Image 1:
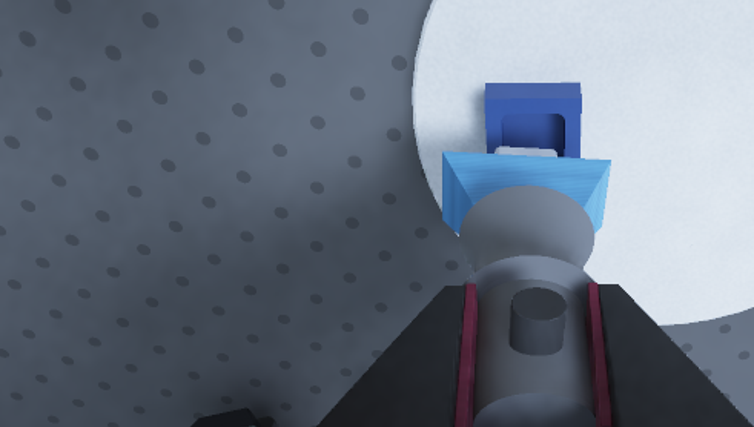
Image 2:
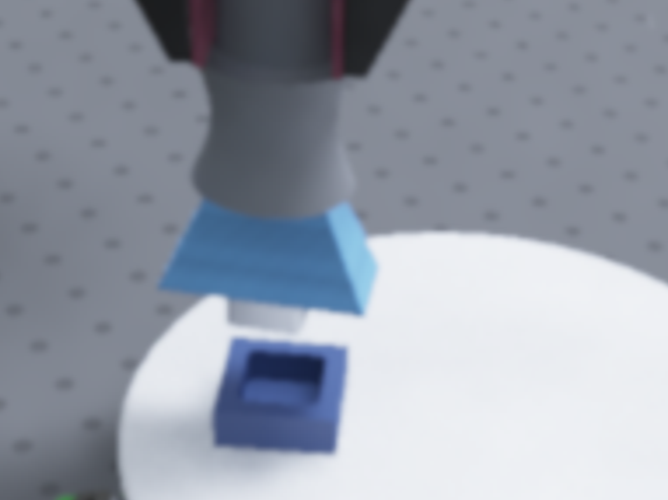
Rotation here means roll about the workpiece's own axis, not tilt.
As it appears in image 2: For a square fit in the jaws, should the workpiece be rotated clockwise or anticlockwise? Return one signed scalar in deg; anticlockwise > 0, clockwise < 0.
4
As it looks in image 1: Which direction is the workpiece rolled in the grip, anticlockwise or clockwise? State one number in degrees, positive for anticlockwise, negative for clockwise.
-4
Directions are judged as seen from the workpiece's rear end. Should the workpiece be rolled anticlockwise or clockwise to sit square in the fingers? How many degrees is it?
Anticlockwise, 4°
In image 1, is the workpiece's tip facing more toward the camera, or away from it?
Away
